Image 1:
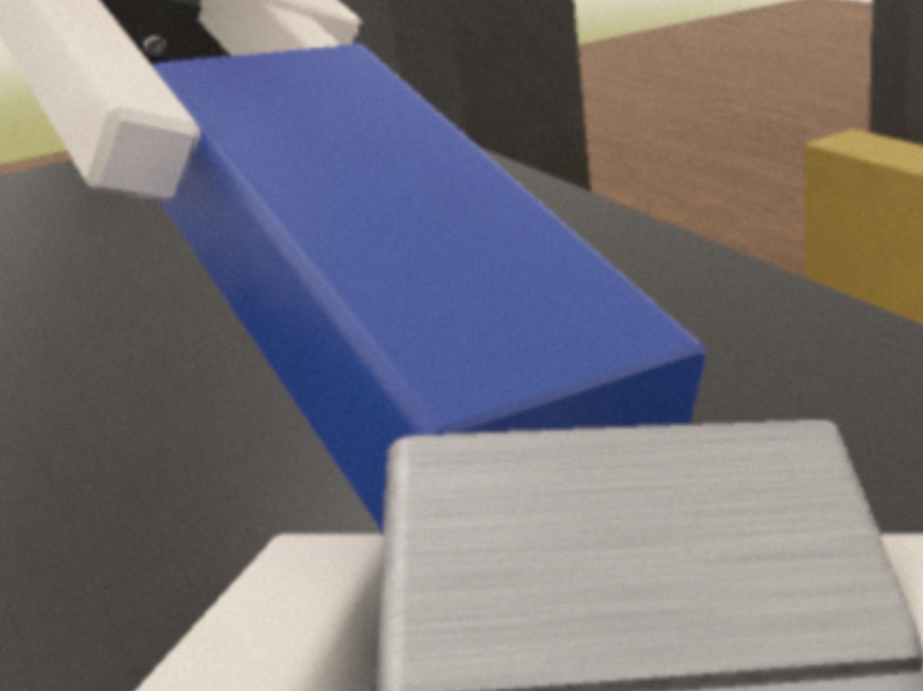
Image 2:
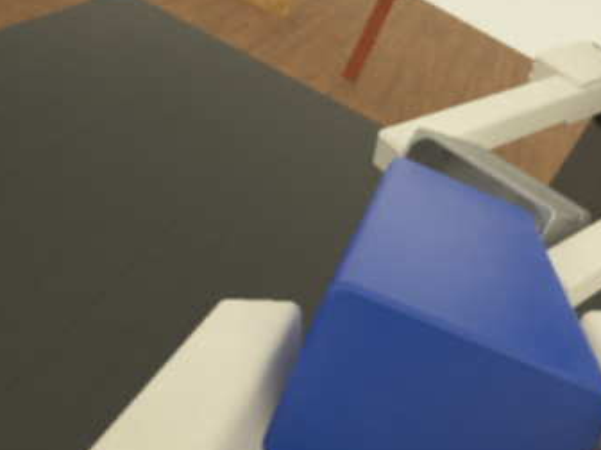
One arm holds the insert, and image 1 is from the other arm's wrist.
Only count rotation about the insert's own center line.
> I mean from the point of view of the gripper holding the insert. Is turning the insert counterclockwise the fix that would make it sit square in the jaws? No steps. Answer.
yes

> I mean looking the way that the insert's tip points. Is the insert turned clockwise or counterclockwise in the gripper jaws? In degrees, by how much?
clockwise, 22°

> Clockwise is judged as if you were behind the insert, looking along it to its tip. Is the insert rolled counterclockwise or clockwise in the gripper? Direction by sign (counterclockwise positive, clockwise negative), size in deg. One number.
-22
